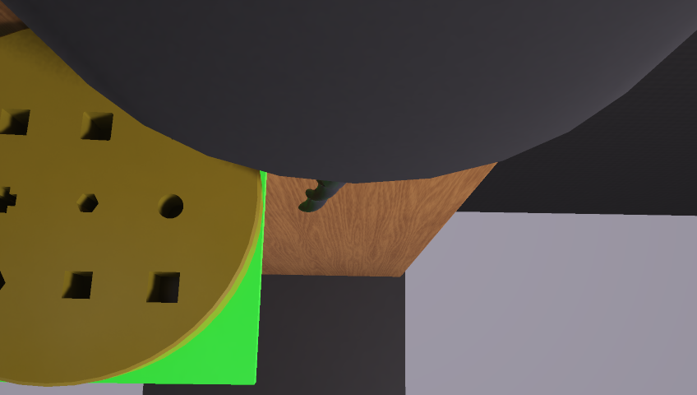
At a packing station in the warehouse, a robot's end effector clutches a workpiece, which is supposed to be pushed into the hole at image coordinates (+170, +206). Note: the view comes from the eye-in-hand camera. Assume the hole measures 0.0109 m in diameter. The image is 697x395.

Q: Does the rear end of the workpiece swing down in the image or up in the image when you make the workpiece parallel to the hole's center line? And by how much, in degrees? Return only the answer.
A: Up, 1 degree
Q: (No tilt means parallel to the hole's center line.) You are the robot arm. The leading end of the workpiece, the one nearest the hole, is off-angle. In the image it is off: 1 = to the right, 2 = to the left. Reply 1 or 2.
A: 2
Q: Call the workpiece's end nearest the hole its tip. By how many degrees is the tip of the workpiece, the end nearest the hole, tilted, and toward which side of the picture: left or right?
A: 8° to the left
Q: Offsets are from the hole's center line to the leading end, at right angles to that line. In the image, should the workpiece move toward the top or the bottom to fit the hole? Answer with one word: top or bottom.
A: bottom
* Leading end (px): (308, 204)
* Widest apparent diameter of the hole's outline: 26 px
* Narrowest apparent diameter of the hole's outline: 24 px
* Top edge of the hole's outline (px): (171, 193)
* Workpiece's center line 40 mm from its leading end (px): (326, 184)
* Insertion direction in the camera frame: [-0.10, 0.22, 0.97]
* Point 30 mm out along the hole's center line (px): (155, 189)
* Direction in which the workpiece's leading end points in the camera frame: [-0.24, 0.21, 0.95]
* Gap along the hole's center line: 0.7 mm
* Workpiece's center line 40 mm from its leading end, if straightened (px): (312, 182)
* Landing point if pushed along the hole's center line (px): (308, 205)
